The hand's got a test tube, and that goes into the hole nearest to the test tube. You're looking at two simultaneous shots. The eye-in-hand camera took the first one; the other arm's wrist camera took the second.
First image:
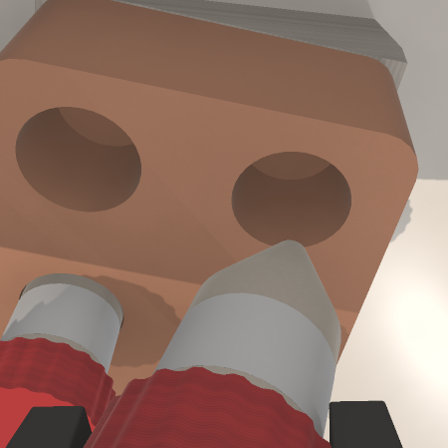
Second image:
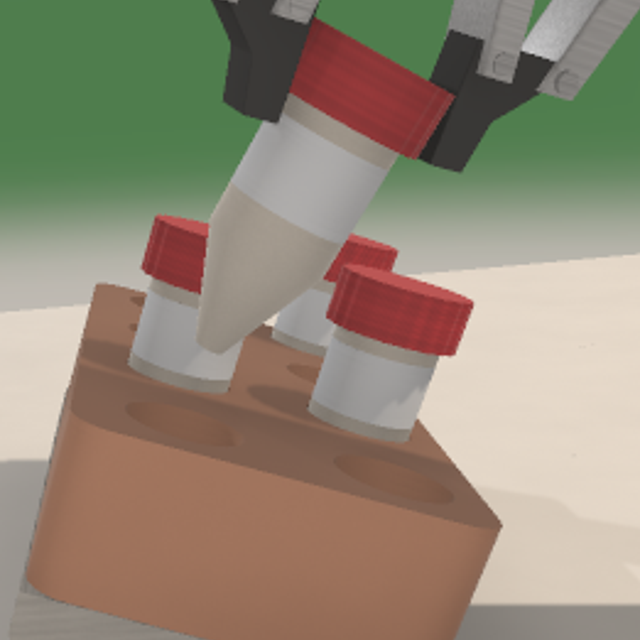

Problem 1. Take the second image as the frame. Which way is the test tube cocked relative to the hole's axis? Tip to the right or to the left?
left
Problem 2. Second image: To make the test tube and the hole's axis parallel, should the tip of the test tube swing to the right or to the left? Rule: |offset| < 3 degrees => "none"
right
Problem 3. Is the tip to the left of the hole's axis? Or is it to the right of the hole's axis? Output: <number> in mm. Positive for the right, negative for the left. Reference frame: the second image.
0.2
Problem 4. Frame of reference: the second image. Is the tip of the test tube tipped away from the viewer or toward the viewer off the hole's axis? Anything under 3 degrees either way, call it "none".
away
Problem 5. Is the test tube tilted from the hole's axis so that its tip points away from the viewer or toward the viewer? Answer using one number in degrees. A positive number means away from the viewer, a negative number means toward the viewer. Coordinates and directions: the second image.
4
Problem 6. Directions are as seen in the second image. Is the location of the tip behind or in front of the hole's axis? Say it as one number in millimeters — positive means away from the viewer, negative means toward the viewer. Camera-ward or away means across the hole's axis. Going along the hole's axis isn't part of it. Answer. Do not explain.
-0.1
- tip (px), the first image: [291, 253]
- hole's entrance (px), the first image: [291, 202]
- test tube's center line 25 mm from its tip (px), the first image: [264, 327]
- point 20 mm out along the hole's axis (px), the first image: [291, 258]
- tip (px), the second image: [208, 346]
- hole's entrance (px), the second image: [184, 423]
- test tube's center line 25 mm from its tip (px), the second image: [266, 247]
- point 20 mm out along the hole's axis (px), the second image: [209, 340]
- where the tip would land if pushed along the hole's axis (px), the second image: [185, 423]
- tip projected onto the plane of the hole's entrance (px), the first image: [290, 202]
